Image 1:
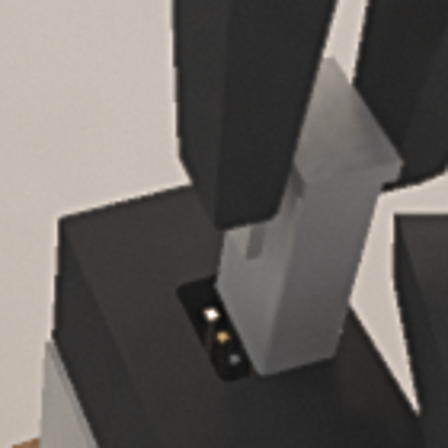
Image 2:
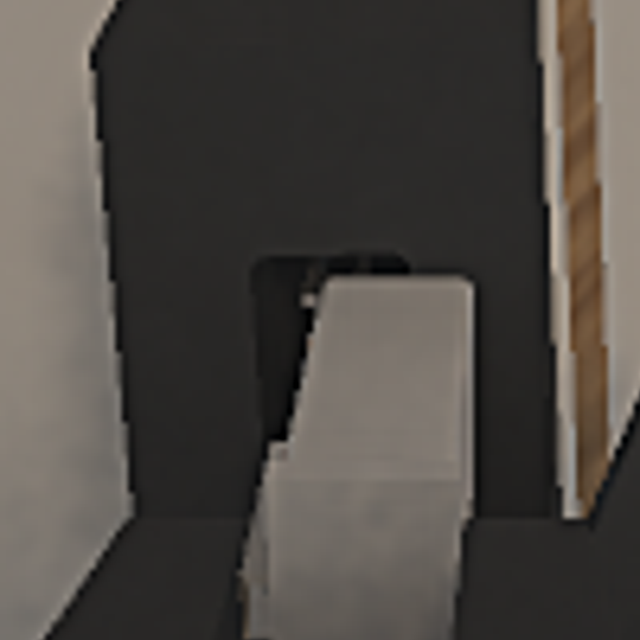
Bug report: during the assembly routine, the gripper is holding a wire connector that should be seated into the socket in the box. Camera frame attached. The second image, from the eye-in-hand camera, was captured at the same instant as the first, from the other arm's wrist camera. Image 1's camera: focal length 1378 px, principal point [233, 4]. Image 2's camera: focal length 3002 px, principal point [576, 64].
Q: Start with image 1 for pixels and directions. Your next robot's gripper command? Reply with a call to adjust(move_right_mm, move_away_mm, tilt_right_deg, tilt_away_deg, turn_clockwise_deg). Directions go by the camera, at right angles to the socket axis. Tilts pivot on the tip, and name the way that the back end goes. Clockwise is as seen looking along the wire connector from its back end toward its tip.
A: adjust(-3.1, -1.0, 0, 0, -2)

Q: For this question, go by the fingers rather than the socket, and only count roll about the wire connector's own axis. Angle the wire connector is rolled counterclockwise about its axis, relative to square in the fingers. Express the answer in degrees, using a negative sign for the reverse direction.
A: 0.0

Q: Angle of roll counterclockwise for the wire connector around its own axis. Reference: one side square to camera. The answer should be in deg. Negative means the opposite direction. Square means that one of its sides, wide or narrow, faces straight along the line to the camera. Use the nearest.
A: 34.1
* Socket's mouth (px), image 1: [237, 322]
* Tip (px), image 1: [274, 319]
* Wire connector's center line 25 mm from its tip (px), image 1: [319, 120]
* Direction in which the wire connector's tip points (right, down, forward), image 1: [-0.12, 0.76, 0.64]
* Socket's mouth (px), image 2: [335, 357]
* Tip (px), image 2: [399, 374]
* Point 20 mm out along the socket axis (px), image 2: [300, 534]
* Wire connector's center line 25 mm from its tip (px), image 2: [365, 607]
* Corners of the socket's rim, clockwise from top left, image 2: [248, 257], [408, 251], [420, 454], [264, 460]
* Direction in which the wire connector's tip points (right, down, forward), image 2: [0.00, -0.29, 0.96]
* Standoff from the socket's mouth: 0.2 mm
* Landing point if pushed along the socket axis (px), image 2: [399, 373]
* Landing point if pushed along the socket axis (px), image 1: [274, 320]
